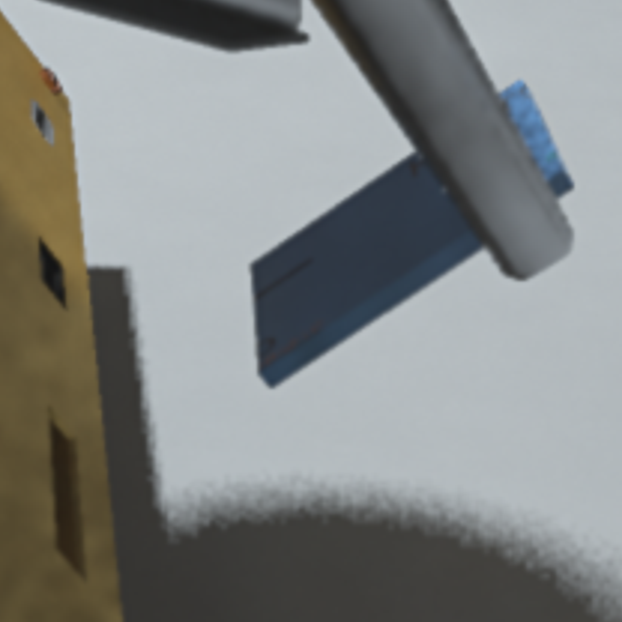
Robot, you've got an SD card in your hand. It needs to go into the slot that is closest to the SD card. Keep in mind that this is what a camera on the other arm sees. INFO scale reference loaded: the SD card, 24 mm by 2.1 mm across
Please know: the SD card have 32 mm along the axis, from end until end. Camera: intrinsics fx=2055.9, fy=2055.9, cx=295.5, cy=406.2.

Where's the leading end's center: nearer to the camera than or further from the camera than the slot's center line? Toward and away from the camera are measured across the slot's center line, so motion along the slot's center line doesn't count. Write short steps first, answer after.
Leading end at [258, 324], slot at [66, 489]
Gap along the axis ≈ 22.6 mm
Pushed straight in, it lands at [62, 453]
Its miss has a component of 16.6 px further from the camera
Scale that way ≈ 2.94 px/mm
Offset = 16.6 / 2.94 = 5.6 mm
Final answer: Further
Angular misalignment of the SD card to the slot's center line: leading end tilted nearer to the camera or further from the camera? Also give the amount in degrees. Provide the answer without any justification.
Further, 4 deg
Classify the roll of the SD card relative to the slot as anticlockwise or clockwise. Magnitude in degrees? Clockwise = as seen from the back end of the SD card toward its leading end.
Clockwise, 3 deg
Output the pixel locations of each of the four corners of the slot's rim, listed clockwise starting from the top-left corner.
[51, 411], [72, 435], [83, 576], [59, 549]
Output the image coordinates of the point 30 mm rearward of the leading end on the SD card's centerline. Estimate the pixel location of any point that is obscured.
[528, 142]
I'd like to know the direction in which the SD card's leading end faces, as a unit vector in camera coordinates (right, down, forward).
[-0.81, 0.54, 0.23]
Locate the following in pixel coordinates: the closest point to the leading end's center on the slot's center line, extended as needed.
[268, 357]
